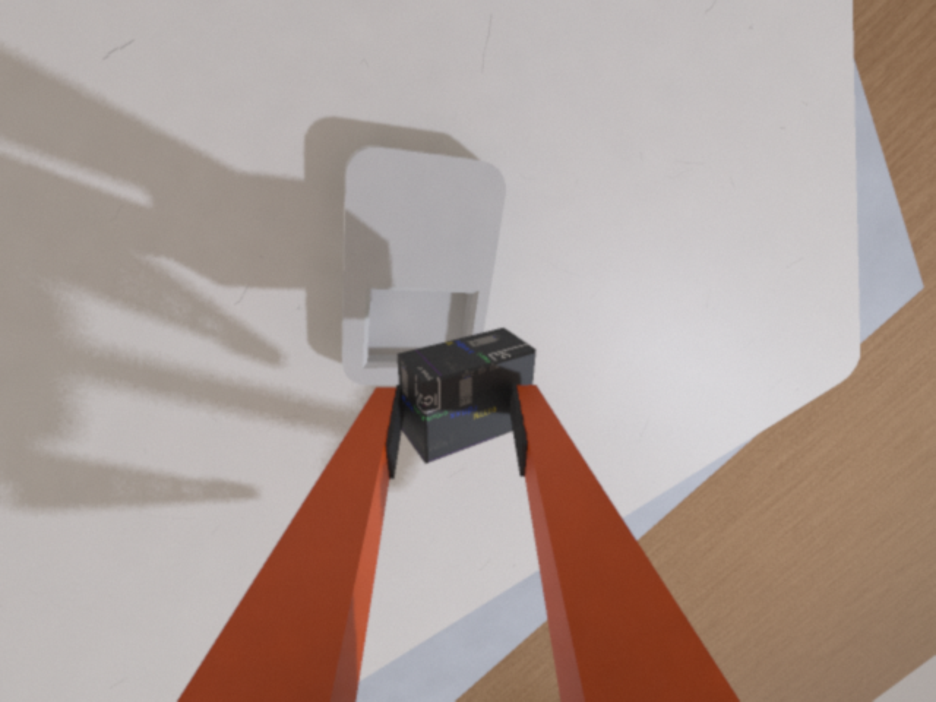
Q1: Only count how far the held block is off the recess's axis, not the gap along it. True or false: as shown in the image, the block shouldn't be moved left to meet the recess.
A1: False
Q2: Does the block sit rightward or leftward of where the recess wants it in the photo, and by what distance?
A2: Rightward, 3 mm
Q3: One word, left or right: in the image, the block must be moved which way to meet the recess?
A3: left
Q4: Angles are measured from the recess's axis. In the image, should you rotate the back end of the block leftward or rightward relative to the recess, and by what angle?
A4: Leftward, 13°
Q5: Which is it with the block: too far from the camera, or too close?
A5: Too far from the camera, 3 mm.
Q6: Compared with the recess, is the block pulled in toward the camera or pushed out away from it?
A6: Pushed out
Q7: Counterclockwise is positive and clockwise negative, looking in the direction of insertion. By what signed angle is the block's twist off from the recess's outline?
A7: +8°
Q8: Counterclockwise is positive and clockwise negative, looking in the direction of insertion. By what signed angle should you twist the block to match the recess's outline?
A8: -8°
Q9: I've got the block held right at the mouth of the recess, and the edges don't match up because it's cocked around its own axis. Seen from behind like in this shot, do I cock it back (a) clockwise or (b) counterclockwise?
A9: a
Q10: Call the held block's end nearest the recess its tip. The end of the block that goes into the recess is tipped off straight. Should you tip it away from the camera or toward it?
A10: away
